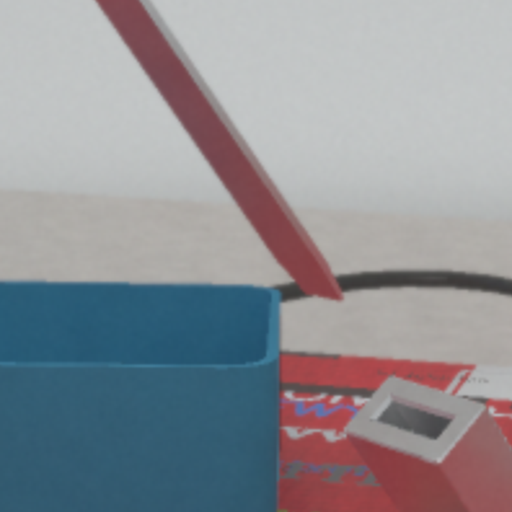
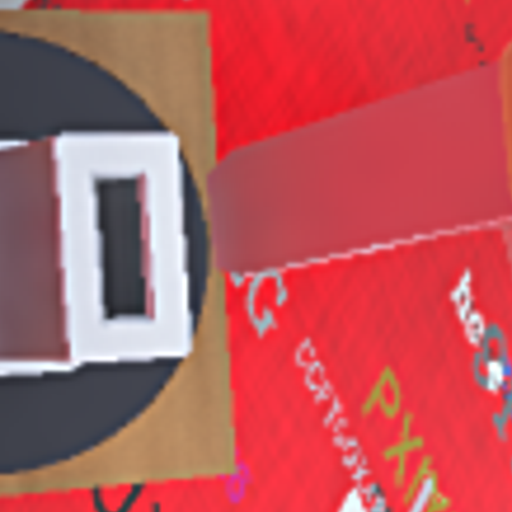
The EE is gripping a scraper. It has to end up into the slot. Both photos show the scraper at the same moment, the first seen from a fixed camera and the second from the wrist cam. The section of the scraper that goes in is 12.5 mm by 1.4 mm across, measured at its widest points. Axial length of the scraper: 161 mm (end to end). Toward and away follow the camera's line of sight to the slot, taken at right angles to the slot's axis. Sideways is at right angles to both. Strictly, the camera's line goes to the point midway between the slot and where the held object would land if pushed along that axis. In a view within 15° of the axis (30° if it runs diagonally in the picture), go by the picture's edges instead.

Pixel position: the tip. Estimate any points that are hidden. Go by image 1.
x=325, y=296

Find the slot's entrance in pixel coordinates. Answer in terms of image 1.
x=412, y=417

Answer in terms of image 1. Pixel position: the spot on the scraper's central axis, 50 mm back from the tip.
x=159, y=54

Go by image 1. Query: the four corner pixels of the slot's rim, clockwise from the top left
x=390, y=398, x=451, y=417, x=435, y=437, x=374, y=417

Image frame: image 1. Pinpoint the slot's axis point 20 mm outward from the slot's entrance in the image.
x=359, y=337

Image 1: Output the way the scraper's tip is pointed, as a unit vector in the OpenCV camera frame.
[0.45, 0.69, 0.57]

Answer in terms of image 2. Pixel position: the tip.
x=213, y=221

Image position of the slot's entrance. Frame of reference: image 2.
x=123, y=247

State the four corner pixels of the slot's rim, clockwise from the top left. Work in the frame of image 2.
x=98, y=176, x=140, y=175, x=149, y=316, x=107, y=318

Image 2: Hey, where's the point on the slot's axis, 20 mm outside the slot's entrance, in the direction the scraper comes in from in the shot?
x=185, y=240

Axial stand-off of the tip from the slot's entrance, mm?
29.5 mm

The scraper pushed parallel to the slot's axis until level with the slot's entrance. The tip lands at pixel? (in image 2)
x=119, y=232

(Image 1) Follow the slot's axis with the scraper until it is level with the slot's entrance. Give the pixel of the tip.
x=404, y=416

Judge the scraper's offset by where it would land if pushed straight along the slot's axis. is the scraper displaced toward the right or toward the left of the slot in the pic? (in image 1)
toward the left

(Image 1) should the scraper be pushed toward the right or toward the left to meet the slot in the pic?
toward the right

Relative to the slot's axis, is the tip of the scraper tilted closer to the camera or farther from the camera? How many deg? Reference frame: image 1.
closer, 3°

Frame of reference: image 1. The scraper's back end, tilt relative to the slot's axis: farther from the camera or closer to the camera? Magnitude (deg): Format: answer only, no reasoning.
farther, 3°

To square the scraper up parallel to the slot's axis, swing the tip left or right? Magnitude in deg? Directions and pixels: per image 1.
left, 1°

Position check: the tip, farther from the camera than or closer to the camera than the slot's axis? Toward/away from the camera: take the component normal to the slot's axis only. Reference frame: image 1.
farther

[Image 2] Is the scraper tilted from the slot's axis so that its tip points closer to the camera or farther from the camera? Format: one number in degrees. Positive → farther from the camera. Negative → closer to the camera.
-1

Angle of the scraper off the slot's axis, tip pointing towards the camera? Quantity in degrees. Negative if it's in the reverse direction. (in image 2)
+1
